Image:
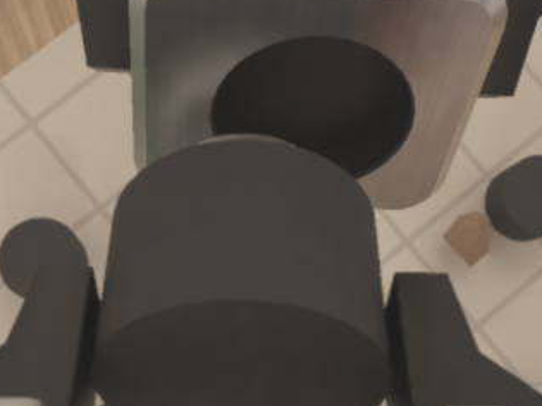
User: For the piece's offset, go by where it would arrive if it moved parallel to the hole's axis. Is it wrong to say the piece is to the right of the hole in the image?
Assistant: Yes
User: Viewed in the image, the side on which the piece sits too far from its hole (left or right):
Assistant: Left
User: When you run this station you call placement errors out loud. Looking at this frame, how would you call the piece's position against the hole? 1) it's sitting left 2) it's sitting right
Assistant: 1
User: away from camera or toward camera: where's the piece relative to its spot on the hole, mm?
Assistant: away from camera, 8.6 mm
